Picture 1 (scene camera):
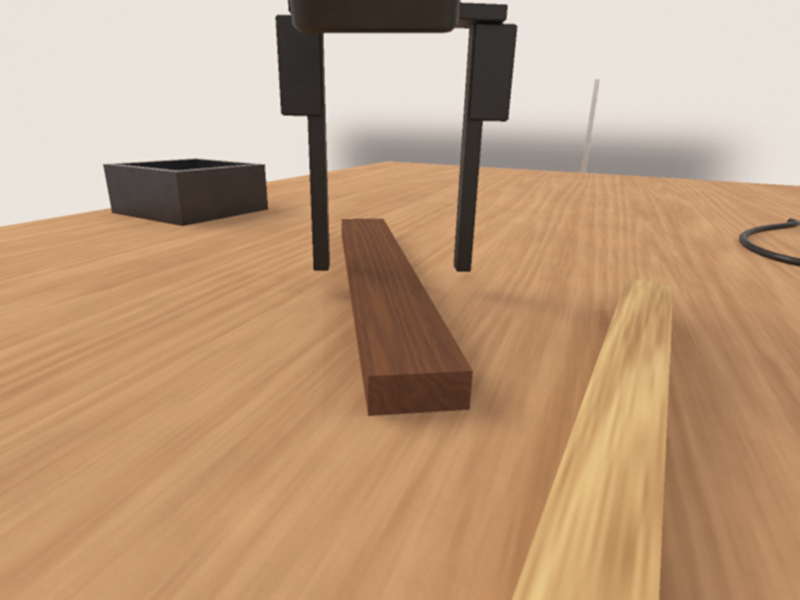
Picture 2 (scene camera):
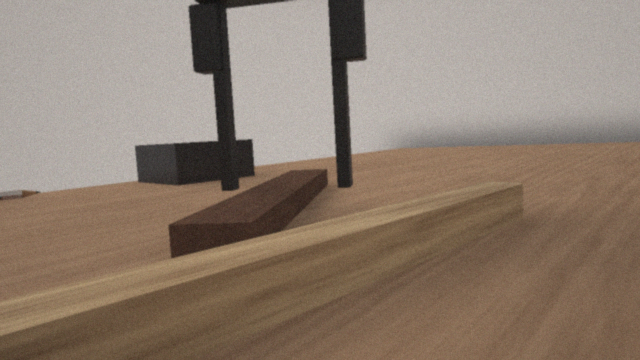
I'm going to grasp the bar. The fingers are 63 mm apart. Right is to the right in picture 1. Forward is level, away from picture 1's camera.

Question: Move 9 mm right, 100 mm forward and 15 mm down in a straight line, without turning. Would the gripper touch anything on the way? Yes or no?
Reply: Yes
